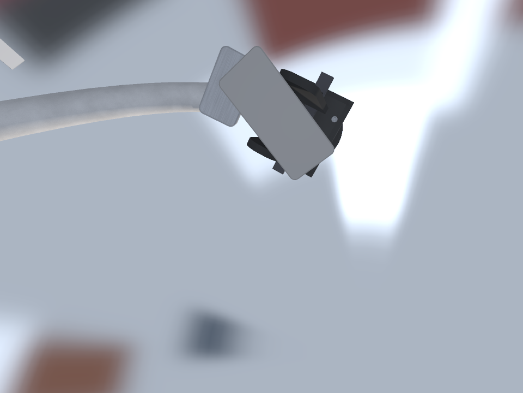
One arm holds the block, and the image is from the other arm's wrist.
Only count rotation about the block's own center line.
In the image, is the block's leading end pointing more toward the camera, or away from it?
toward
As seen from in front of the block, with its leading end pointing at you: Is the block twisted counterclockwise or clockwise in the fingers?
clockwise
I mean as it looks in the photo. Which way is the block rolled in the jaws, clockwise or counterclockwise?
clockwise
